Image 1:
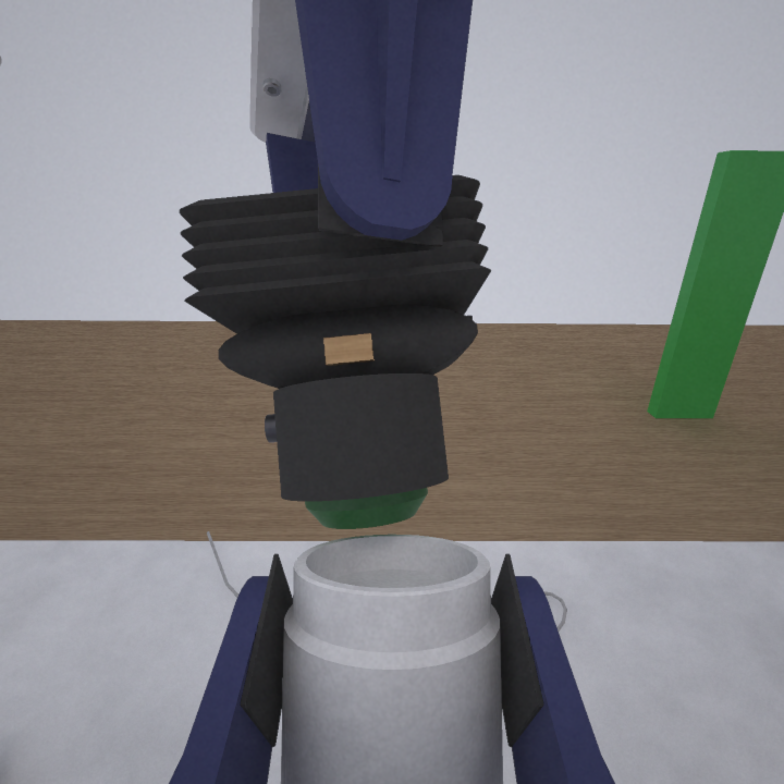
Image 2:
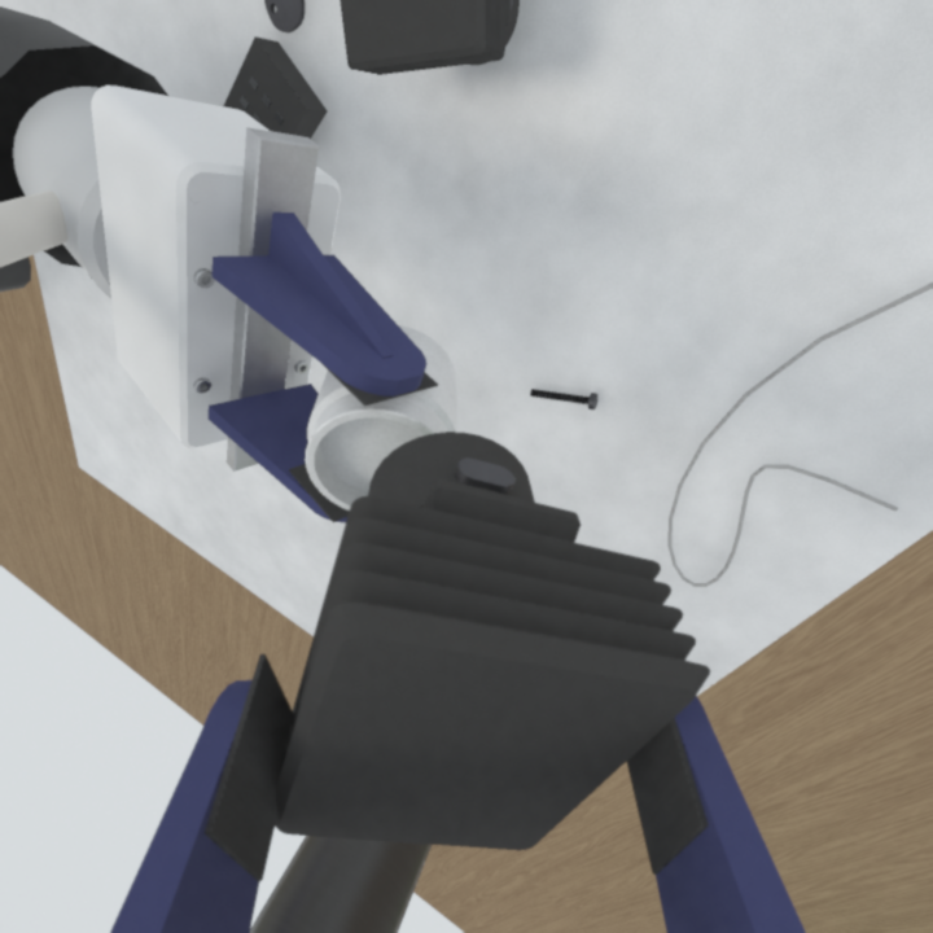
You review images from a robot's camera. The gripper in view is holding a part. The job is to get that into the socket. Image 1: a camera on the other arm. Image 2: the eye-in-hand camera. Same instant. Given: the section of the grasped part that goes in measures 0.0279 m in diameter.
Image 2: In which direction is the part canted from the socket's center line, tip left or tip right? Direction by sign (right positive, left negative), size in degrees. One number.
-1
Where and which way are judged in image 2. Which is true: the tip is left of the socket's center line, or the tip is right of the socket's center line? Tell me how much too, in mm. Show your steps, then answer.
Tip at (449, 481), socket at (379, 469)
Gap along the axis ≈ 3.9 mm
Pushed straight in, it lands at (449, 470)
Its miss has a component of 70.6 px right
Scale that way ≈ 4.03 px/mm
Offset = 70.6 / 4.03 = 17.5 mm
Answer: 17.5 mm right
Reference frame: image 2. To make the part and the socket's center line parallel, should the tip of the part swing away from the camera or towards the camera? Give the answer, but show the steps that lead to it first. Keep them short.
If it were straight, the part would be seen about 43° from end-on
It's seen about 38° from end-on
Its back end leans 43 - 38 = 5° towards the camera, so its tip points away from the camera
Answer: Towards
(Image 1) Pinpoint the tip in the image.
(369, 517)
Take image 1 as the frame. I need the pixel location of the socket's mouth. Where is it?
(391, 557)
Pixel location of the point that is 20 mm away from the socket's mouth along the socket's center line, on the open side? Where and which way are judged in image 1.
(391, 449)
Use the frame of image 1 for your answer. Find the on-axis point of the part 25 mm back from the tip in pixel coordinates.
(358, 408)
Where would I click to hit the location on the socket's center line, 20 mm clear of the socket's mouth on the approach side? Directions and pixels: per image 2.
(368, 530)
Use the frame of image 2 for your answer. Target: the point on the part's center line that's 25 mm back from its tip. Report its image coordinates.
(452, 556)
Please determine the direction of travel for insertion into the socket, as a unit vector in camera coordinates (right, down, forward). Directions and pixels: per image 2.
[-0.02, -0.66, 0.75]
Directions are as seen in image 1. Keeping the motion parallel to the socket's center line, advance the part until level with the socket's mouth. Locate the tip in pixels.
(369, 535)
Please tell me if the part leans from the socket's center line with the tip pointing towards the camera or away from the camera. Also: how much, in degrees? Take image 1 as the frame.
0°
